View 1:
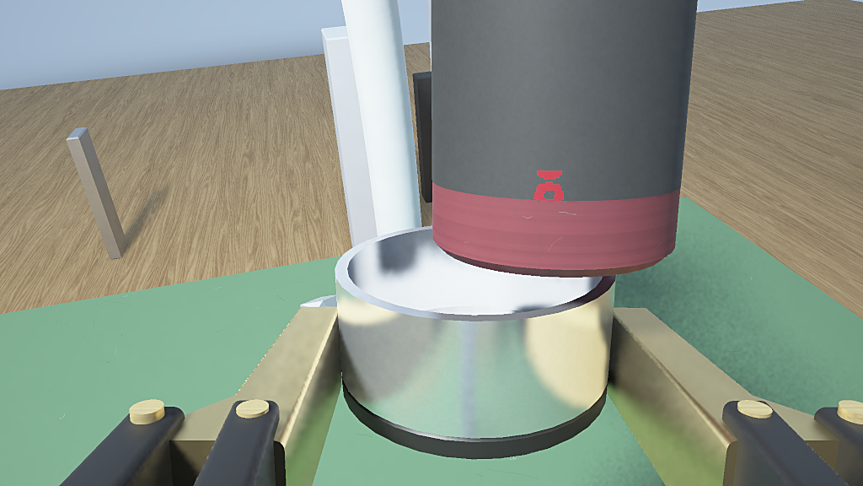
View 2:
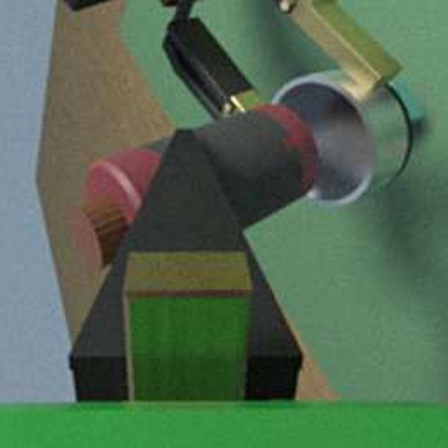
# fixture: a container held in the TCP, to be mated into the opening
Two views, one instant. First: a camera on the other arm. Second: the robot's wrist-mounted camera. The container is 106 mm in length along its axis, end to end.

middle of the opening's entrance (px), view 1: x=473, y=262
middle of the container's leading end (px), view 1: x=549, y=245
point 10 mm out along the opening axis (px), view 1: x=473, y=219
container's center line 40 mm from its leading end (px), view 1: x=557, y=48
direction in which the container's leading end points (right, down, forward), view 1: [0.00, 0.97, 0.23]
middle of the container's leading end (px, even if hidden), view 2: x=279, y=151
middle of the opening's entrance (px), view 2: x=314, y=142
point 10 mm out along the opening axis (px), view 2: x=300, y=147
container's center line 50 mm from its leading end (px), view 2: x=203, y=185
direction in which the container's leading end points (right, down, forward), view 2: [0.77, -0.27, 0.57]
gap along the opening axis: 6.4 mm
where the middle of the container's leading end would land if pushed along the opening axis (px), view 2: x=288, y=148
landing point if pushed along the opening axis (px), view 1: x=548, y=273

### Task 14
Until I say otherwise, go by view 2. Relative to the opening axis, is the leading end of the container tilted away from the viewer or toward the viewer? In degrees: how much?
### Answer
away, 1 degree

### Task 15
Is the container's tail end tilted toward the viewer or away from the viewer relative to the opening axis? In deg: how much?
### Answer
toward, 1 degree

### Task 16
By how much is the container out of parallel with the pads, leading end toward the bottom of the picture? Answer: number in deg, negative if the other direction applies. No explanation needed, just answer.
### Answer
-3

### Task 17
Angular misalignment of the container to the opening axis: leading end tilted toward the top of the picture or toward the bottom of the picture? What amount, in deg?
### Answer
up, 4 degrees

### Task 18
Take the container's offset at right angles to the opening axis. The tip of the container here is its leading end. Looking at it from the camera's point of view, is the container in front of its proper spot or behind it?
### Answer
behind

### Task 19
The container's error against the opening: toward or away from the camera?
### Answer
Away
